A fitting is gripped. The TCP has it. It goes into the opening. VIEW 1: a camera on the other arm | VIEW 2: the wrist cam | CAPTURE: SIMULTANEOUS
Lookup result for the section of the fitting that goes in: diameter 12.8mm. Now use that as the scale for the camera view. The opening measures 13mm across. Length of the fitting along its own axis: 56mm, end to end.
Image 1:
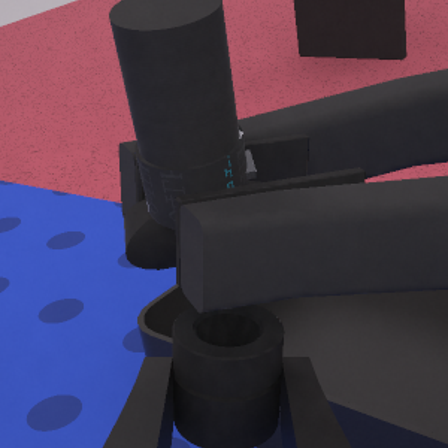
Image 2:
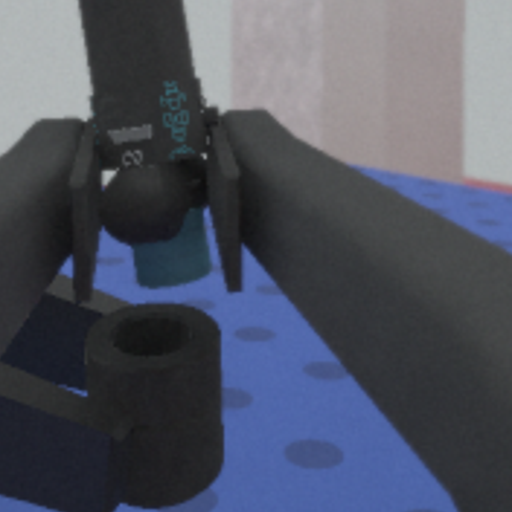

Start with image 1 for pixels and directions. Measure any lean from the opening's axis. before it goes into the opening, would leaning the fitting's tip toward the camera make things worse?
no
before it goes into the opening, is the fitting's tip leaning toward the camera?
no
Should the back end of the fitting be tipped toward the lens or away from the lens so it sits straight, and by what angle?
Away from the lens, 11.5°
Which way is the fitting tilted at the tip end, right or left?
Right
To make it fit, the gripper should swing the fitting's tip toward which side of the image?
Left
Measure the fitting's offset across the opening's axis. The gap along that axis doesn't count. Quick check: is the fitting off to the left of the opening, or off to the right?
It's off to the left.
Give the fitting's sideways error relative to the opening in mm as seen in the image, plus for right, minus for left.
-3 mm
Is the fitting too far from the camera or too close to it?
Too far from the camera, by 3 mm.
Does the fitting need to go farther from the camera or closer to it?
Closer to the camera, by 3 mm.
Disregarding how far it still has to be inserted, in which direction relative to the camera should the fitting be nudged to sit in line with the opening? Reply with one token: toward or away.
toward
